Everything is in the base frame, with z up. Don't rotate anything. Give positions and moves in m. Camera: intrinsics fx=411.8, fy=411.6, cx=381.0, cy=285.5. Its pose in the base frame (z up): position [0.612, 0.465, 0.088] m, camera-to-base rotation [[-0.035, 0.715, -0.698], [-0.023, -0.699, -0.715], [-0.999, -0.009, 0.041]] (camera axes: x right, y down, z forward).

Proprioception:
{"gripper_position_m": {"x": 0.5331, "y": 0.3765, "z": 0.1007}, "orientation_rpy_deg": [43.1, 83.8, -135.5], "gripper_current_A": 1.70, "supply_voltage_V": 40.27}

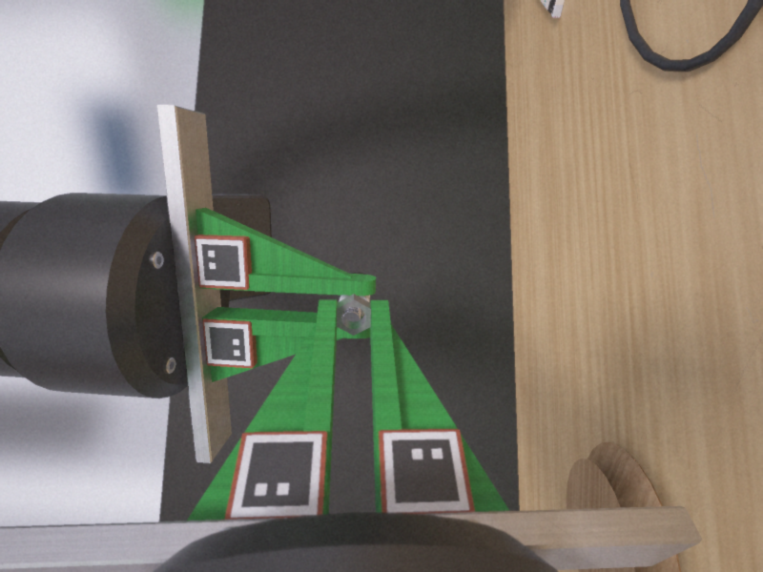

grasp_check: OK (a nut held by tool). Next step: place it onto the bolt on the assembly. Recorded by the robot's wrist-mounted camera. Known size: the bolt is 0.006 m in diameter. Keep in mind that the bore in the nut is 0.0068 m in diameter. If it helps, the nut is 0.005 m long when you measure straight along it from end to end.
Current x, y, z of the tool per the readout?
{"x": 0.5331, "y": 0.3765, "z": 0.1007}
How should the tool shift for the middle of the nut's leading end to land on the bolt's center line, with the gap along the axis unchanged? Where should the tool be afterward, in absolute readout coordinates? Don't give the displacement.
{"x": 0.5352, "y": 0.3730, "z": 0.1017}
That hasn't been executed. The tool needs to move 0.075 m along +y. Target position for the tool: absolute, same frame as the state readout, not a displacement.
{"x": 0.5331, "y": 0.4515, "z": 0.1007}
